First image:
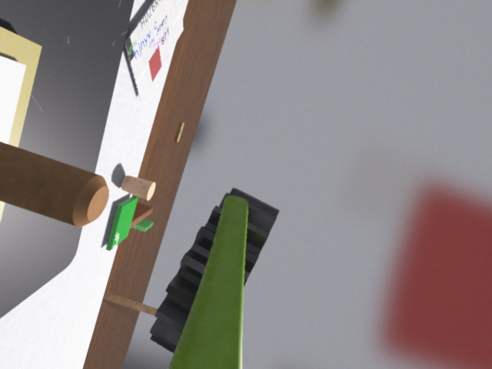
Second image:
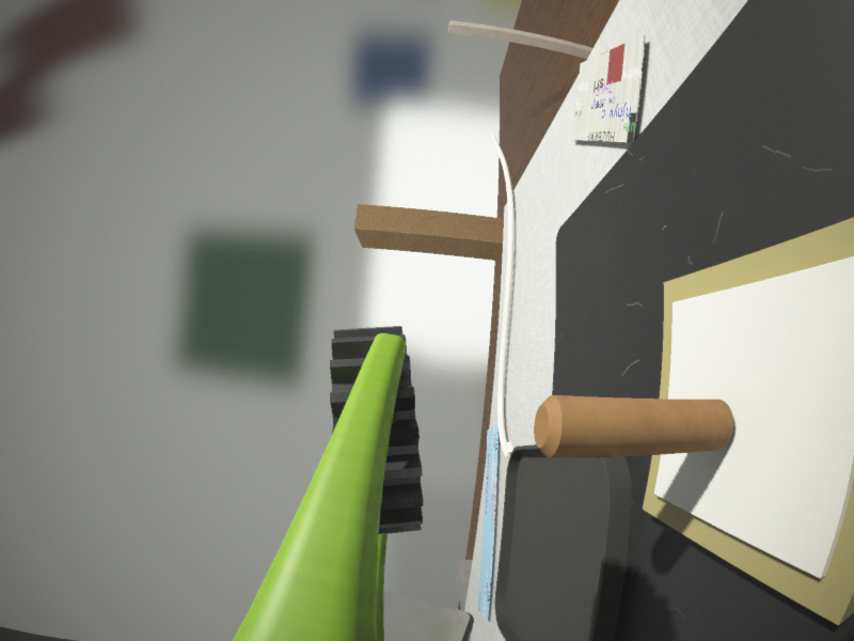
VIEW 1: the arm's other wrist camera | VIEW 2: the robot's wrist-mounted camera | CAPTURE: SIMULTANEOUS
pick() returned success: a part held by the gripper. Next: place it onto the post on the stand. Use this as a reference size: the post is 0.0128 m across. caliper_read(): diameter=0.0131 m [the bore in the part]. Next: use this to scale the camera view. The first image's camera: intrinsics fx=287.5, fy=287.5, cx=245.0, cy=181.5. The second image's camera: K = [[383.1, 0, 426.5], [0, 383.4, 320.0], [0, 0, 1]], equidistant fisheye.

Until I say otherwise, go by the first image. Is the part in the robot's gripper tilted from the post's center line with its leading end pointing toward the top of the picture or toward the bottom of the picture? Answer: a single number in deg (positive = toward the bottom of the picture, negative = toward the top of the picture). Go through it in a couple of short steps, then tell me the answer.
Leading end at (199, 258)
10 mm back along its center line: (237, 279)
If it were straight, that would be at (239, 272)
The difference has a component of 7.5 px toward the bottom of the picture
At about 4.5 px/mm, that's 7.5 / 4.5 = 1.7 mm
Its rear end leans asin(1.7 / 10) = 10° that way, so its leading end points toward the top of the picture
=> -10
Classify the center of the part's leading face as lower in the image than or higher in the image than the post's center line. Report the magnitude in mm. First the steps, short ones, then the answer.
Leading end at (199, 258), post at (98, 203)
Gap along the axis ≈ 26.5 mm
Pushed straight on, it lands at (91, 222)
Its miss has a component of 20.4 px toward the bottom of the picture
Scale that way ≈ 4.46 px/mm
Offset = 20.4 / 4.46 = 4.6 mm
=> 4.6 mm lower
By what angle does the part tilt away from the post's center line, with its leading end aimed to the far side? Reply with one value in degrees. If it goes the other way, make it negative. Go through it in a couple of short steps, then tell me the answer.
Leading end at (199, 258)
10 mm back along its center line: (237, 279)
If it were straight, that would be at (239, 272)
The difference has a component of 0.5 px to the near side
At about 0.49 px/mm, that's 0.5 / 0.49 = 1.0 mm
Its rear end leans asin(1.0 / 10) = 6° that way, so its leading end points to the far side
=> 6
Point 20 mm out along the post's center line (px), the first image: (180, 230)
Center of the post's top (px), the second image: (540, 426)
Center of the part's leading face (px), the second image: (407, 428)
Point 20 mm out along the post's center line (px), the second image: (442, 420)
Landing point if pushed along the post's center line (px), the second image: (547, 436)
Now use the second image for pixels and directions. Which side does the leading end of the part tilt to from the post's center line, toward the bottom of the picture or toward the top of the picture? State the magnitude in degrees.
10° up
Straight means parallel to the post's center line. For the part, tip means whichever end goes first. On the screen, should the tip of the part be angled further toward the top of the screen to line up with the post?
No
